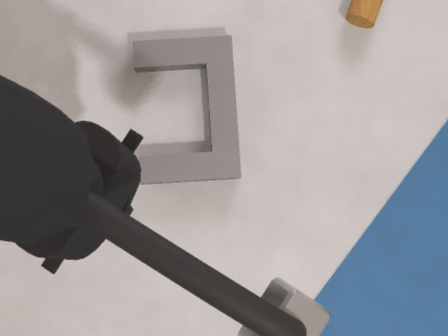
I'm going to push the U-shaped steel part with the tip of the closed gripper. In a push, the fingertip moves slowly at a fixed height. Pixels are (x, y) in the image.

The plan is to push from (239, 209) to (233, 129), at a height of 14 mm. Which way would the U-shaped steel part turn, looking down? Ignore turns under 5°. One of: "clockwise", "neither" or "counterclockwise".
counterclockwise
